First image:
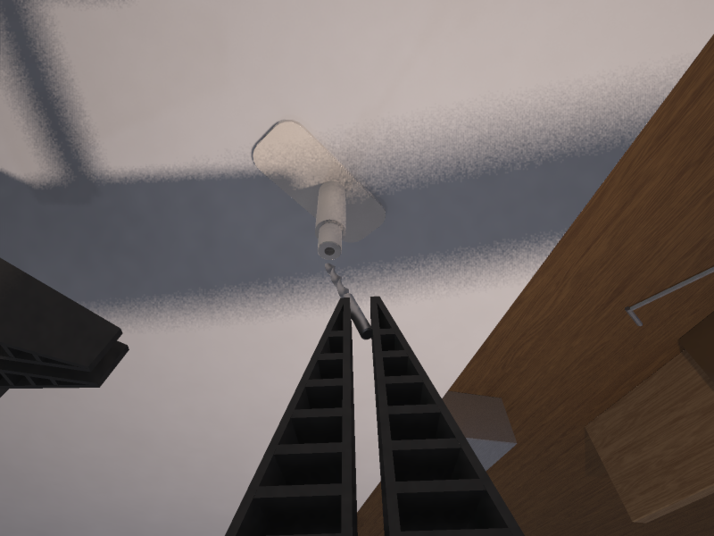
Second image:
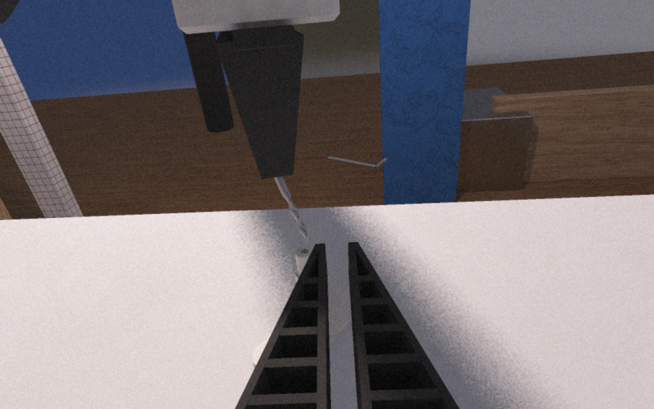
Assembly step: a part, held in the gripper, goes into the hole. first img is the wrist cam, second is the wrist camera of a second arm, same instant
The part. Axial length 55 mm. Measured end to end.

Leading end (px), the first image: (329, 265)
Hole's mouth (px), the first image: (329, 251)
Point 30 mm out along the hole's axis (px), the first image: (327, 298)
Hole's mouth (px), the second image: (304, 251)
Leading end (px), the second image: (307, 240)
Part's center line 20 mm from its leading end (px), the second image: (293, 209)
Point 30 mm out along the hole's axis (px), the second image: (297, 206)
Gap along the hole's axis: 6.9 mm
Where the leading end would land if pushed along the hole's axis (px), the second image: (309, 250)
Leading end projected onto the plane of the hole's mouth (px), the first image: (329, 255)
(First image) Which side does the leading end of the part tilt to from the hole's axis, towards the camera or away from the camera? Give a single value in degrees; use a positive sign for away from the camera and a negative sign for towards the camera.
17
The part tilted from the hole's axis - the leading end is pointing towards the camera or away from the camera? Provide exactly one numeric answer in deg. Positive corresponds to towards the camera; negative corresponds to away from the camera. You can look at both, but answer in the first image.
-17
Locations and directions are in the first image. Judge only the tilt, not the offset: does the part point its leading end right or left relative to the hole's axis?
Left
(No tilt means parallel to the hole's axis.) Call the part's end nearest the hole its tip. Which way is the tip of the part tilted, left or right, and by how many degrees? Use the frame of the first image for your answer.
Left, 14 degrees
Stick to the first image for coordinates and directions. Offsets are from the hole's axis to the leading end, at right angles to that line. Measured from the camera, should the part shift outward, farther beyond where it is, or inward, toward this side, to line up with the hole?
Inward
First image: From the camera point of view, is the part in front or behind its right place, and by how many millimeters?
Behind, 2.7 mm
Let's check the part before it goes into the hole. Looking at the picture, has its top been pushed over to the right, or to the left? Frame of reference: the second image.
Left
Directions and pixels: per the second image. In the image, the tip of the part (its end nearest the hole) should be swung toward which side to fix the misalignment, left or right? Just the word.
left
